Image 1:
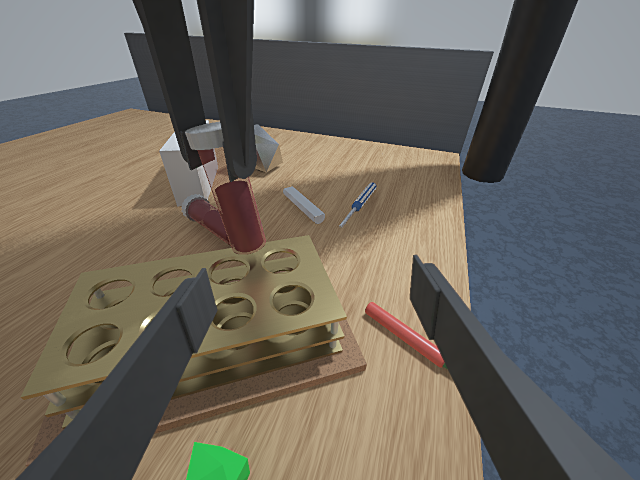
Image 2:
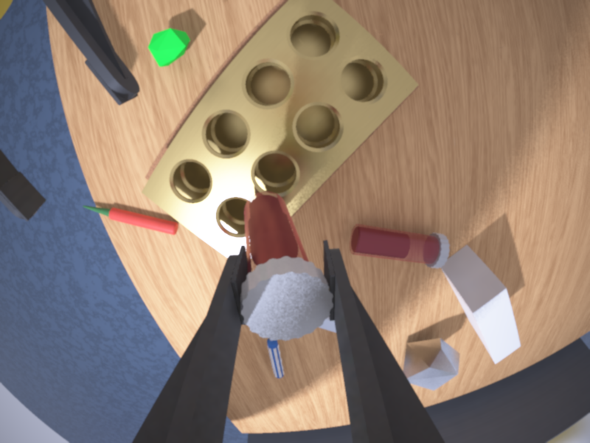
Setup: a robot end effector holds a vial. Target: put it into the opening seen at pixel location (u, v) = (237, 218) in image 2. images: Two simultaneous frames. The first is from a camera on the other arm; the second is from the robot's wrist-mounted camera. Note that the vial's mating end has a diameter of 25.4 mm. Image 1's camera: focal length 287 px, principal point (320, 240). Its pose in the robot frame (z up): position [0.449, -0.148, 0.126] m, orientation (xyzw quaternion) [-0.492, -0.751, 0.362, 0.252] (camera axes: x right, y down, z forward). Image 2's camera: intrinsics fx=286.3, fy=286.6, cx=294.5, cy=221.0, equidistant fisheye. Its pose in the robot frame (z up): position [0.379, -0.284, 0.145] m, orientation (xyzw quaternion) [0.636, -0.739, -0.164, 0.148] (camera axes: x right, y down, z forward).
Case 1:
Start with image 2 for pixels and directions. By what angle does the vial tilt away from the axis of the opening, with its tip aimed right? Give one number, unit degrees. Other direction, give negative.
-9
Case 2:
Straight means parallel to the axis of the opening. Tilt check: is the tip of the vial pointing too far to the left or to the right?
left
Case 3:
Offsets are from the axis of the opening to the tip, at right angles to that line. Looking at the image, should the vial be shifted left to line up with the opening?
Yes
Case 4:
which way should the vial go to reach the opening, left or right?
left
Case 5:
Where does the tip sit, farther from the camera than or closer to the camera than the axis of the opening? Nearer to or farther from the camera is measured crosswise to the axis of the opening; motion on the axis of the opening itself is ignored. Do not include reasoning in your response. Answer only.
closer
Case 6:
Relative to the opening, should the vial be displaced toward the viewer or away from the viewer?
Away from the viewer
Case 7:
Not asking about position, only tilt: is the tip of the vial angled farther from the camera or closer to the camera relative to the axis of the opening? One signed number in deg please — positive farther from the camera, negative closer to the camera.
3
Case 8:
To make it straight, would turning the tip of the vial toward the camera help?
Yes
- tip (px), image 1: (249, 245)
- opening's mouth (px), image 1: (280, 260)
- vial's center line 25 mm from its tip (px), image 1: (240, 216)
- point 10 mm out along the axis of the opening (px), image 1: (280, 250)
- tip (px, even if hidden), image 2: (265, 210)
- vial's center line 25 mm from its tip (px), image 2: (269, 229)
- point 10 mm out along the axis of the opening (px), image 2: (234, 224)
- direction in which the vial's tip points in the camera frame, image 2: [-0.18, -0.42, 0.89]
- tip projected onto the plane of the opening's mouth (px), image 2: (267, 202)
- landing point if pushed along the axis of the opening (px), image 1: (251, 258)
